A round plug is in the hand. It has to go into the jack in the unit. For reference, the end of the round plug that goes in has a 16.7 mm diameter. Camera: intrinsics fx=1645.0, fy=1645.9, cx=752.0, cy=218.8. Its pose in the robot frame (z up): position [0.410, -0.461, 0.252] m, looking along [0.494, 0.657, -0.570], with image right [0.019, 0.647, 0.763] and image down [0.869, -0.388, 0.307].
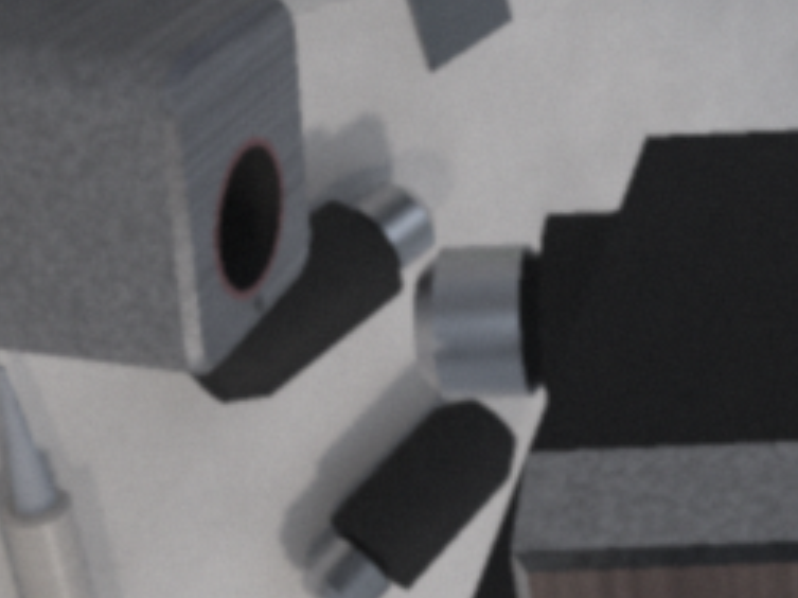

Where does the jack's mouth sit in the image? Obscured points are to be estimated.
(250, 218)
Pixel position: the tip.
(424, 324)
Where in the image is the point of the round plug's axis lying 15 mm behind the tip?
(562, 318)
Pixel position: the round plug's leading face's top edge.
(422, 270)
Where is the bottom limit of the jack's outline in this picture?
(240, 292)
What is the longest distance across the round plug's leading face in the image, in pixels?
107 px
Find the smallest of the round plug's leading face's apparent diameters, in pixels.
22 px
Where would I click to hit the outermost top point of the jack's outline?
(260, 145)
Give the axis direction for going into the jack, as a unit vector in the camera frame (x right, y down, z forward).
[-0.99, -0.11, 0.11]
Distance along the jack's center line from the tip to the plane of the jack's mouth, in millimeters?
26 mm
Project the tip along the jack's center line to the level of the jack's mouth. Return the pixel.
(196, 296)
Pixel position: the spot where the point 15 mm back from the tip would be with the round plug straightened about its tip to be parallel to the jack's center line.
(558, 340)
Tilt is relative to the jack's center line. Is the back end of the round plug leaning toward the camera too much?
No
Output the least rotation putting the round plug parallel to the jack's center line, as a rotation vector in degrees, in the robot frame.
[10, 3, -3]
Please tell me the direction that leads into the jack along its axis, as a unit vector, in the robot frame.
[-0.06, -0.52, -0.85]
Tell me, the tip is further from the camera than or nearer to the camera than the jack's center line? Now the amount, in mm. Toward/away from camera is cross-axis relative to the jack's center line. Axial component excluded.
Nearer, 11 mm
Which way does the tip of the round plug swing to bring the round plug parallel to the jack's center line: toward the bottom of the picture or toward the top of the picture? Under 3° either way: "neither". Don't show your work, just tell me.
Up
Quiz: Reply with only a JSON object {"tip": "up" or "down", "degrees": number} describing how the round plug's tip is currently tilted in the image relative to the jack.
{"tip": "down", "degrees": 9}
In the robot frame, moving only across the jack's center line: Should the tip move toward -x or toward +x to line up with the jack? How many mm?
-x, 2 mm
